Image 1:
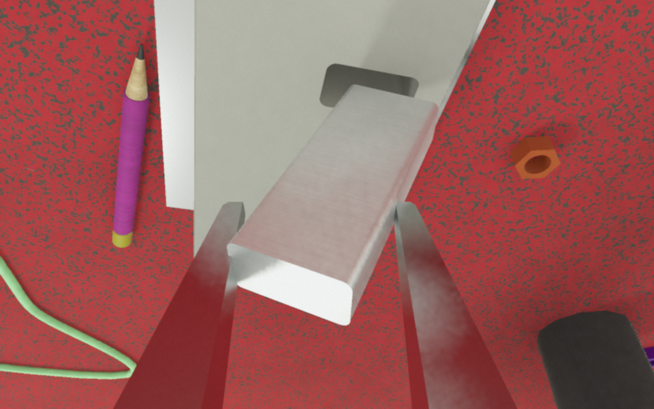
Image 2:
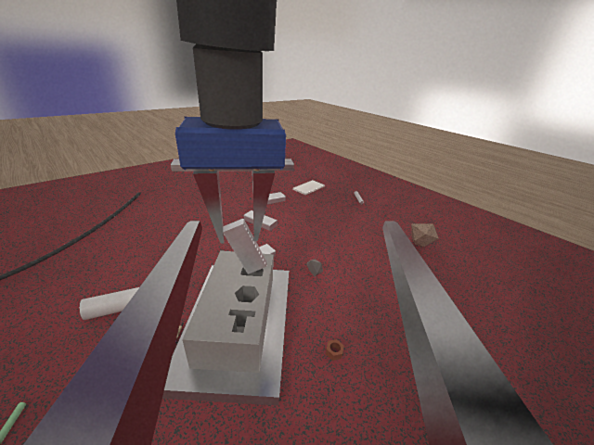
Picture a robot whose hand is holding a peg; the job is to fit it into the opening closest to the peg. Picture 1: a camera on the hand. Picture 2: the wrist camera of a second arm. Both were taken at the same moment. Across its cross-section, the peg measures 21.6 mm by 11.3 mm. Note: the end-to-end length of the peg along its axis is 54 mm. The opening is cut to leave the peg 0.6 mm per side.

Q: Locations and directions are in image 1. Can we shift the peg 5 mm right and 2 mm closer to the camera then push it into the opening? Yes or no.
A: No. That move goes the wrong way. Swing the peg's rear end 22 degrees right and 9 degrees farther from the camera, pivoting on its tip. Twist it 12 degrees clockwise, as seen from its rear end. Shift the peg 5 mm left and 2 mm closer to the camera. Then push it straight in.

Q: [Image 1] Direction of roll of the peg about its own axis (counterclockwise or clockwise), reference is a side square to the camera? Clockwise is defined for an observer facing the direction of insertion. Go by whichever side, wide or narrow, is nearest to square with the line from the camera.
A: Counterclockwise

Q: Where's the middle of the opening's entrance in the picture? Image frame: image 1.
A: [368, 92]

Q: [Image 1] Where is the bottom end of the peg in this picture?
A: [390, 114]

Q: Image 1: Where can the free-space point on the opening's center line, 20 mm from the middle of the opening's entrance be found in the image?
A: [373, 146]

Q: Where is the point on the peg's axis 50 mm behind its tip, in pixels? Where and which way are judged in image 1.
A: [299, 265]

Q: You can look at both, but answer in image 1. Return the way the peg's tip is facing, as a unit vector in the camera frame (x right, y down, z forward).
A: [0.39, -0.63, 0.67]

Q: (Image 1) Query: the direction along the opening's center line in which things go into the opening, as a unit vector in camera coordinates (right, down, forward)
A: [0.00, -0.74, 0.67]

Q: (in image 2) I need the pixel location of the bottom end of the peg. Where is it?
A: [257, 267]

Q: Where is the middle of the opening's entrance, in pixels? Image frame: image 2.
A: [252, 271]

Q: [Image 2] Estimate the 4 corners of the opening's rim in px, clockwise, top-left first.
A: [242, 267], [263, 268], [262, 276], [240, 275]

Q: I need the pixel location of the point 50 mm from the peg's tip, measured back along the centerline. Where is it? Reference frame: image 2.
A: [235, 228]

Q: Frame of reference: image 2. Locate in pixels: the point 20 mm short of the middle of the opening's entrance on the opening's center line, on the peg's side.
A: [251, 256]

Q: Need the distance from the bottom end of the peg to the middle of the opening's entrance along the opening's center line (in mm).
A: 7 mm

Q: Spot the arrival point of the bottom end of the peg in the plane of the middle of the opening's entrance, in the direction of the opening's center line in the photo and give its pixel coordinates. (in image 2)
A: [257, 272]

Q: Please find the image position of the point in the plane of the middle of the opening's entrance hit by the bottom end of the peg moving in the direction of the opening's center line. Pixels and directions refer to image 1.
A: [388, 96]
